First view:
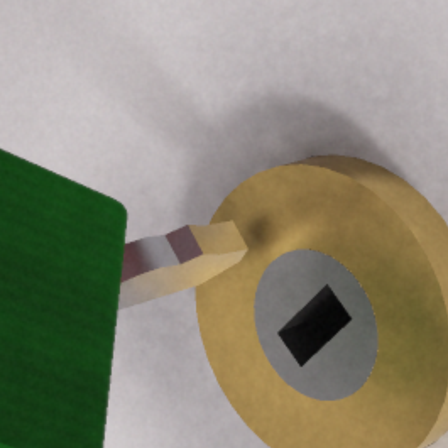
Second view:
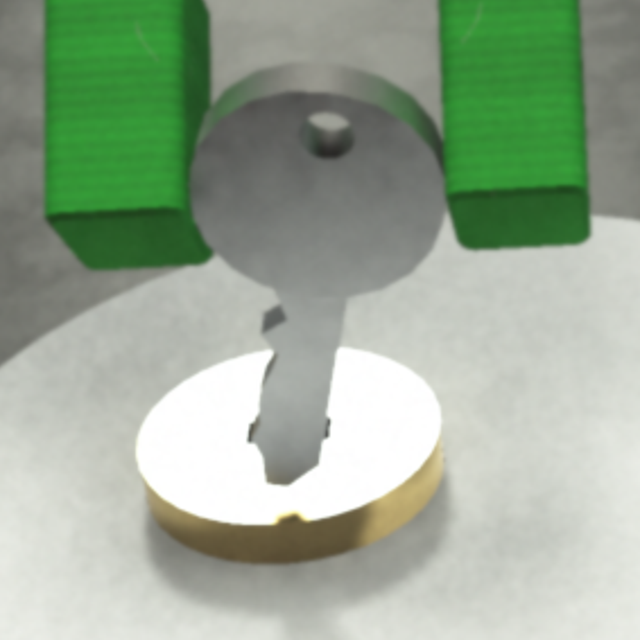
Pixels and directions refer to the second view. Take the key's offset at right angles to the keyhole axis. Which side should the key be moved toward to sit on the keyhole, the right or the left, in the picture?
right

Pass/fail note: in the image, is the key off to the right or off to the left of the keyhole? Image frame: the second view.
Off to the left

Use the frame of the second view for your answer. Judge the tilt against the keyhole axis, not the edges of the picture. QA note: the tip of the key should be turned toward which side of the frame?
Right

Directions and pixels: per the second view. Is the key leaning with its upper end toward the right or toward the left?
Its upper end is leaning toward the right.

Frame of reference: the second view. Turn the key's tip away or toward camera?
toward

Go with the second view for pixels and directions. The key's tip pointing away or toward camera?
away

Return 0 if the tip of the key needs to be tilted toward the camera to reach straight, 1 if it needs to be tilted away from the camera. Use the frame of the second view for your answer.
0

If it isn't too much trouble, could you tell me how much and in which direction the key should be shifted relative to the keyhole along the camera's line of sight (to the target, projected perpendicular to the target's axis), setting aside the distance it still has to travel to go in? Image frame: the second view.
9 mm away from the camera

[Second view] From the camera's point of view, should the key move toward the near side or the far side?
Toward the far side.

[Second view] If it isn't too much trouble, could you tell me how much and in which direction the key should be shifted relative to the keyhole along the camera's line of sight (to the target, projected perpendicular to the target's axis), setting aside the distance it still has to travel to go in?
9 mm away from the camera
